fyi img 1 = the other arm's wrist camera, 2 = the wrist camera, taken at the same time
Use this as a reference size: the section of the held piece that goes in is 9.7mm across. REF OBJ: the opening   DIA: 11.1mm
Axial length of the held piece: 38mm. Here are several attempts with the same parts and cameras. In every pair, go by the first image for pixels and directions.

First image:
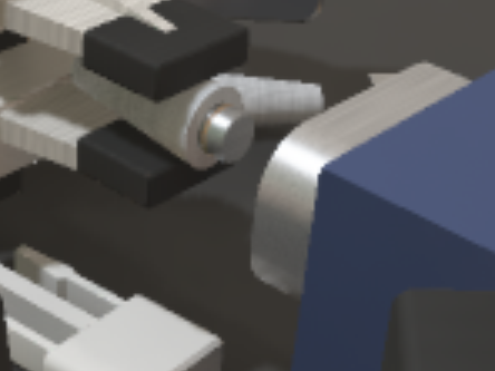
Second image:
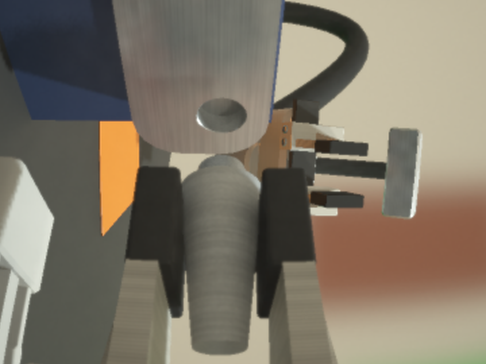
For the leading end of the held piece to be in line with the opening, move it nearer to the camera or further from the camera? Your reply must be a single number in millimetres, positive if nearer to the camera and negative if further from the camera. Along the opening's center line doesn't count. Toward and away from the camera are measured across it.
0.0
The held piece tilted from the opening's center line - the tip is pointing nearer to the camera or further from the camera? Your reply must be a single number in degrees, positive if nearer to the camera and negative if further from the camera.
0
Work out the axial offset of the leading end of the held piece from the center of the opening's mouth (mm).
15.2 mm

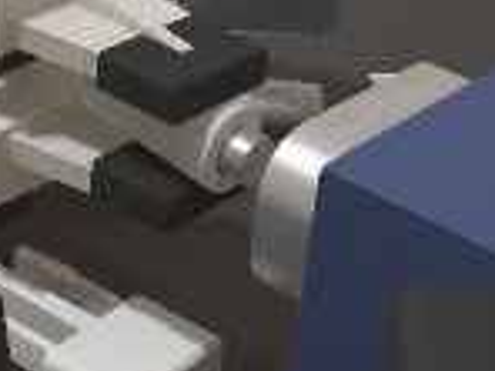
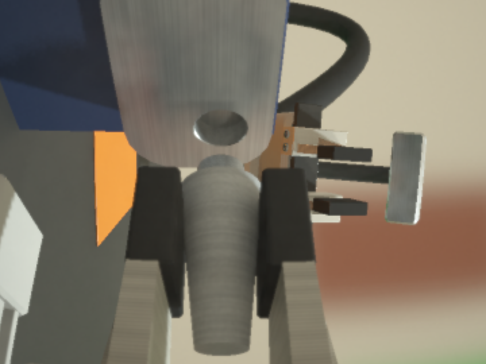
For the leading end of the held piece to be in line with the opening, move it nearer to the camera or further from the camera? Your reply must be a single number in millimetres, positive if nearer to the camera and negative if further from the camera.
-3.1
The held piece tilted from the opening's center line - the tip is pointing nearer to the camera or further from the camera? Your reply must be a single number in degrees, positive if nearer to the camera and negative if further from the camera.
-2
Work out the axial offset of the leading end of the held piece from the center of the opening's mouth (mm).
7.5 mm

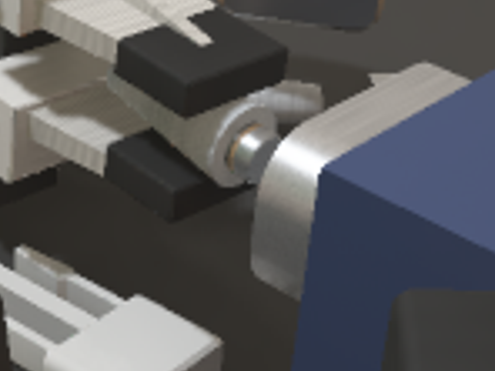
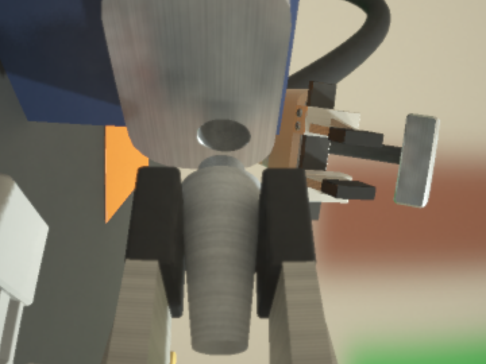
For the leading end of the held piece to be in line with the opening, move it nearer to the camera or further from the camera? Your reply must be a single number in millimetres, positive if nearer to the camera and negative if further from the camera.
-1.6
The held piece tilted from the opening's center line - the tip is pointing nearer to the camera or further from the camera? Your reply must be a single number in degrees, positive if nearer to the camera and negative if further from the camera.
2
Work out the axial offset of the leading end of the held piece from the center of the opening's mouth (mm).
7.0 mm

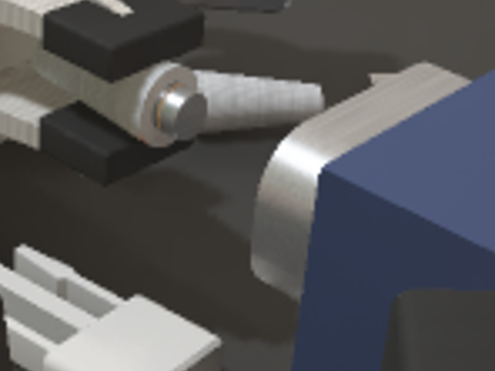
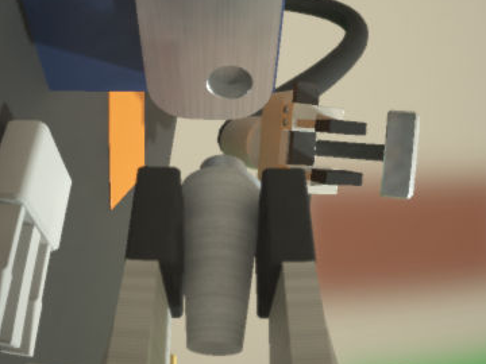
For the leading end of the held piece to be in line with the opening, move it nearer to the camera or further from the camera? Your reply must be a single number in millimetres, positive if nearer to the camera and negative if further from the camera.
2.4
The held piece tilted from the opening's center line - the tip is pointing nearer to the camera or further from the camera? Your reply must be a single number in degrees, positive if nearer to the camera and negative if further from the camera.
1
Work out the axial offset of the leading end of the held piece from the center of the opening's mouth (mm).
27.8 mm

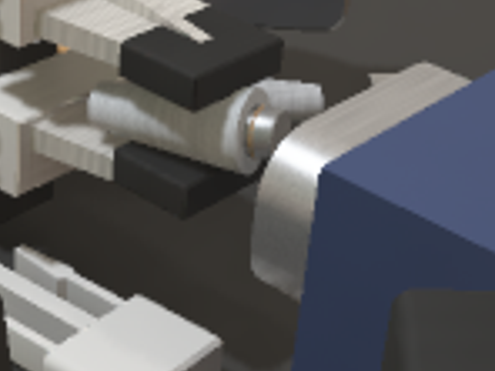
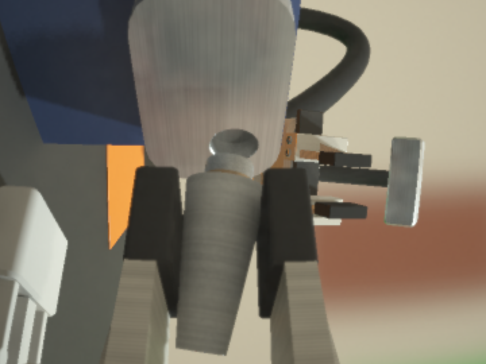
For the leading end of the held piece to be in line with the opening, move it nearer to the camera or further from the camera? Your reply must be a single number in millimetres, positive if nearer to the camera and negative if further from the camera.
7.7
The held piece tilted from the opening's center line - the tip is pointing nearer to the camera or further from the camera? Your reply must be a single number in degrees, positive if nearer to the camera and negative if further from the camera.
-8
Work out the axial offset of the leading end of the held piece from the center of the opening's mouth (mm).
12.0 mm

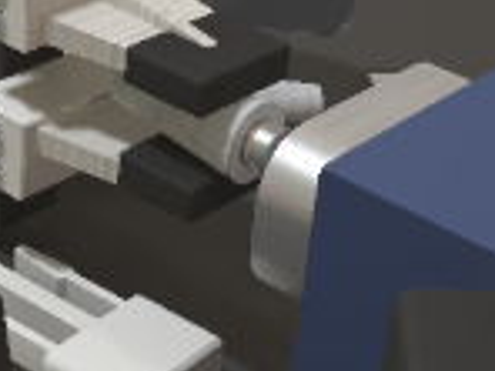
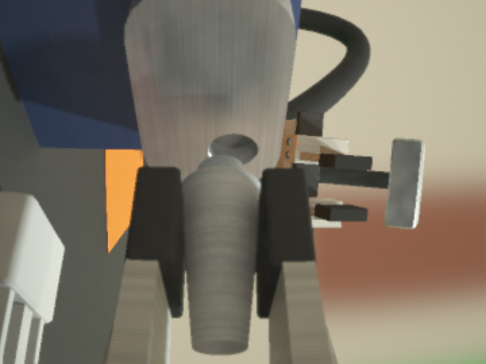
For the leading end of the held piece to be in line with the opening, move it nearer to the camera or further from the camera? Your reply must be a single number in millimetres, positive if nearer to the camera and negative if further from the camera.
5.9
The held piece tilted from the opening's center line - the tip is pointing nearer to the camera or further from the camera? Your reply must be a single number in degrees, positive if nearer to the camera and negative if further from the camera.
0
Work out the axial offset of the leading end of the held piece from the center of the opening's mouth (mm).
9.5 mm
